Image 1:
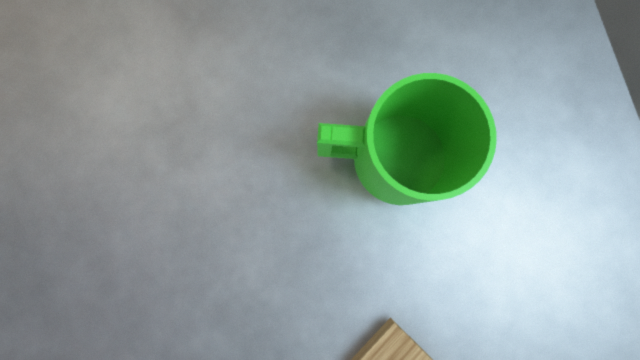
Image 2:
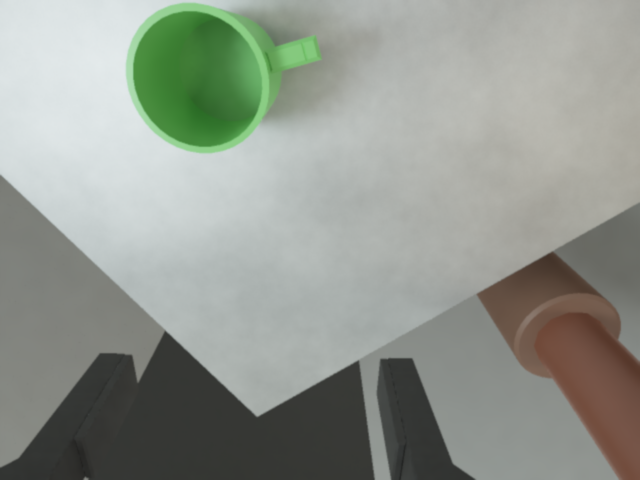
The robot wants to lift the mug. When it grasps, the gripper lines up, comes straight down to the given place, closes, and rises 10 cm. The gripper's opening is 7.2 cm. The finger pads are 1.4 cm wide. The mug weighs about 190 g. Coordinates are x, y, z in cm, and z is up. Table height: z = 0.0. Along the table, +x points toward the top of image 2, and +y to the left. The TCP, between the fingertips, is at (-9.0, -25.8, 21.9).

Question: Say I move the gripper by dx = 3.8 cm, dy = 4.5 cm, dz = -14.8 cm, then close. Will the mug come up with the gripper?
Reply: No

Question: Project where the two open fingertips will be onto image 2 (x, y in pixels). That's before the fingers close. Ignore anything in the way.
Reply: (143, 140) and (270, 143)
